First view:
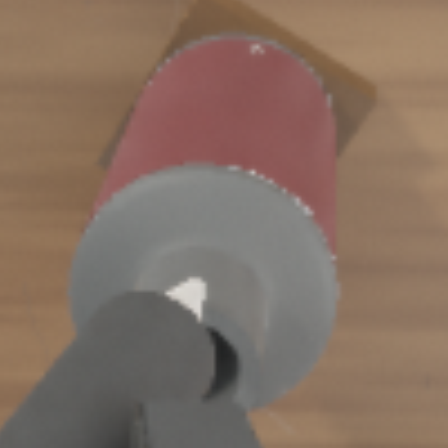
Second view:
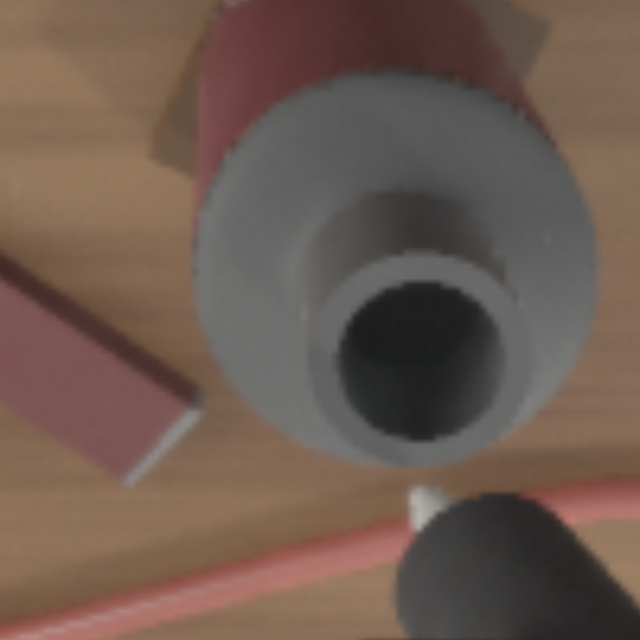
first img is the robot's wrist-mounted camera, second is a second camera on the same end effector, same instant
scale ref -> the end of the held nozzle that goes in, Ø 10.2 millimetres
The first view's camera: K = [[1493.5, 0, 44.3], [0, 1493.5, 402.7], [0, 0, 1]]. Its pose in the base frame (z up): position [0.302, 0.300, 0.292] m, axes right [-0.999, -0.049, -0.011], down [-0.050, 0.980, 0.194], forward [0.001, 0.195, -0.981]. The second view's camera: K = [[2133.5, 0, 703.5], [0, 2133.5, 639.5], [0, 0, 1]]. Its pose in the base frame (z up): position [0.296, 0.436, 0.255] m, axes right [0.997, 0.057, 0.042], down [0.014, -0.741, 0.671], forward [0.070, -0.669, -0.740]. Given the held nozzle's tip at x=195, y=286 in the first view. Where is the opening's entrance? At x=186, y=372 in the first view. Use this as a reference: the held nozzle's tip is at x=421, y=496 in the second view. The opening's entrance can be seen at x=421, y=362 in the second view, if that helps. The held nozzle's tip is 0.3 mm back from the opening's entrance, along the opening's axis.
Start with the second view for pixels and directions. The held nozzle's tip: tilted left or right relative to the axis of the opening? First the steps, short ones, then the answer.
Tip at x=421, y=496
20 mm back along its center line: x=489, y=584
If it were straight, that would be at x=443, y=594
The difference has a component of 47.2 px right
At about 12.95 px/mm, that's 47.2 / 12.95 = 3.6 mm
Its back end leans asin(3.6 / 20) = 10° that way, so its tip points left
So: Left
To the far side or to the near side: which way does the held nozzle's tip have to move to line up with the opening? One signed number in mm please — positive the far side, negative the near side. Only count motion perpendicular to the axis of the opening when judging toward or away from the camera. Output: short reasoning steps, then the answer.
The second view: tip at x=421, y=496, opening at x=421, y=362
The first view: tip at x=195, y=286, opening at x=186, y=372
Let g be the gap along the axis, d the offset away from the second view's camera, and s the offset to the right in the second view
s ≈ -2.6 mm
In the second view it looks 11.0 mm out along the axis: 0.33 g + 0.94 d + 0.02 s = 11.0
In the first view it looks -10.5 mm out along the axis: 0.43 g - 0.86 d + 0.26 s = -10.5
Solving: g = 0.4 mm, d = 11.6 mm
So: -11.6
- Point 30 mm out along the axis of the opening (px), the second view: x=457, y=499
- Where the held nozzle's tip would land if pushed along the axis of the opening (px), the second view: x=421, y=494
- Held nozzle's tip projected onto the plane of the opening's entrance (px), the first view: x=196, y=285
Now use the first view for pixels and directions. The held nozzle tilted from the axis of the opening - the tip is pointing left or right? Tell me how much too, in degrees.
Right, 10°
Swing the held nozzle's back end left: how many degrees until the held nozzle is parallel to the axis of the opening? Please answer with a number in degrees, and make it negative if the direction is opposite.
-10
